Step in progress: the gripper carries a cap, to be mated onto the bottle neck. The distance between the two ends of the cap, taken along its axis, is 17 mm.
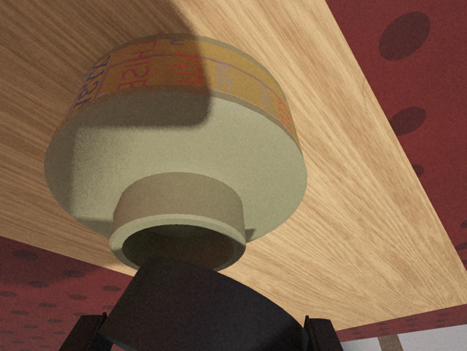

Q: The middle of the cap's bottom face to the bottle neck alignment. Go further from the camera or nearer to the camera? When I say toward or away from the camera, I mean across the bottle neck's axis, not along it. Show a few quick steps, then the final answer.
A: Leading end at (220, 306), bottle neck at (179, 252)
Gap along the axis ≈ 16.9 mm
Pushed straight on, it lands at (219, 245)
Its miss has a component of 6.5 px nearer to the camera
Scale that way ≈ 1.51 px/mm
Offset = 6.5 / 1.51 = 4.3 mm
Final answer: further

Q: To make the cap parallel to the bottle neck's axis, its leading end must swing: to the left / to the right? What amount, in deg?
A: 26° left

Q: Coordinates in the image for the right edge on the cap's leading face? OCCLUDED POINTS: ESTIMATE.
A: (305, 347)

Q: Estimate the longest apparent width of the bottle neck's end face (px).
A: 131

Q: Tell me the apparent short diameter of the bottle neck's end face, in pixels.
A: 58

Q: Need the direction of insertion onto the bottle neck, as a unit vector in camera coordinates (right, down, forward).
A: [-0.05, -0.76, 0.64]
